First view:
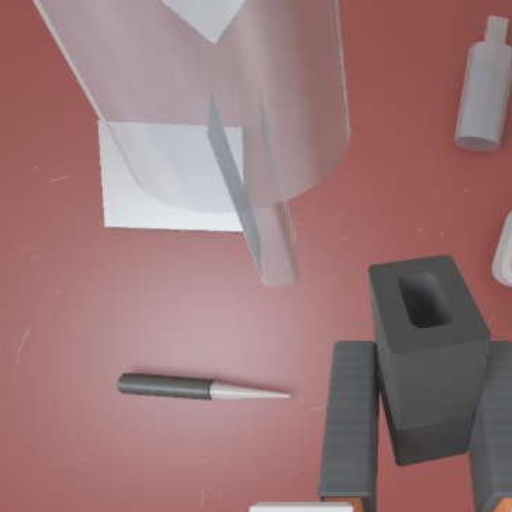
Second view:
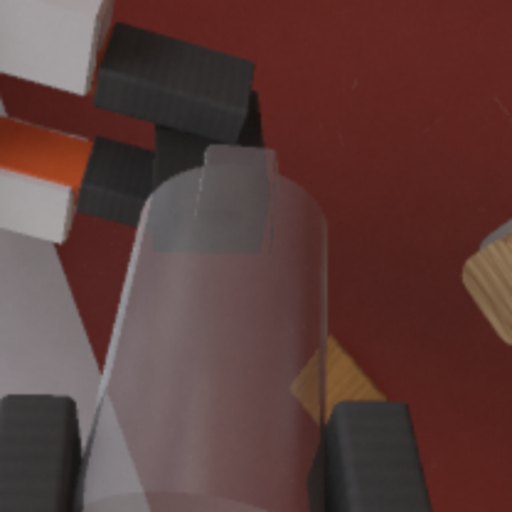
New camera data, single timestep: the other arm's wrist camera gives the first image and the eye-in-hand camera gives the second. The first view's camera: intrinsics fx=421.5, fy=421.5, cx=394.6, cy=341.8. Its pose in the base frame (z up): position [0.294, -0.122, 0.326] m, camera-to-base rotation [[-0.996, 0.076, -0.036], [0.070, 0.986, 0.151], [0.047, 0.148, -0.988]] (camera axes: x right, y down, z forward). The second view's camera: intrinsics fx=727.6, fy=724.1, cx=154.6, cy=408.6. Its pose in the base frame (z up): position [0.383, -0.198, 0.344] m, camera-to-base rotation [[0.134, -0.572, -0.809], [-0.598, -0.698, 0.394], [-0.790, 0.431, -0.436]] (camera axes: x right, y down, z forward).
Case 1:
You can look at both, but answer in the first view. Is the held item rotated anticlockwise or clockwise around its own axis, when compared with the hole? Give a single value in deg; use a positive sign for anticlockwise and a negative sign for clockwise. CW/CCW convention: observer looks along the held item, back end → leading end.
0
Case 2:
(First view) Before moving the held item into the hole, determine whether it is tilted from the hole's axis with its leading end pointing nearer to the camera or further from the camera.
further
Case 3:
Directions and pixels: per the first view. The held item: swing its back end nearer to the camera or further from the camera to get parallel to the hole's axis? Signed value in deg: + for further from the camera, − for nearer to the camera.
8
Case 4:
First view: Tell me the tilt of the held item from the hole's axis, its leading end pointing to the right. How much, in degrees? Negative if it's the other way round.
0
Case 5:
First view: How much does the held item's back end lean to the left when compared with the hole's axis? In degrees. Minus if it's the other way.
0
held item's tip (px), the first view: [280, 258]
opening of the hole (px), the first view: [424, 298]
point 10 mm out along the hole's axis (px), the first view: [425, 248]
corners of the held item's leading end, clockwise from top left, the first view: [262, 236], [294, 231], [300, 282], [264, 288]
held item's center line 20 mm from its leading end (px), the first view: [240, 129]
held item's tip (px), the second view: [241, 159]
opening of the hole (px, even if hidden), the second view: [209, 223]
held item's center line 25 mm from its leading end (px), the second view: [229, 257]
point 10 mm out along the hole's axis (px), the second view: [211, 257]
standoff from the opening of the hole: 9 mm
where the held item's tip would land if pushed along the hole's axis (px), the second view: [238, 127]
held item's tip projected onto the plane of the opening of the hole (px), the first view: [292, 304]
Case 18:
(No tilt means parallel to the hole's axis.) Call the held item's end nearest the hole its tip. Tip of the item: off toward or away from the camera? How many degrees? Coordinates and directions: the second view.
Away, 2°
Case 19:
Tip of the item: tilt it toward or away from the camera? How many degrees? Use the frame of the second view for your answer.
Toward, 2°
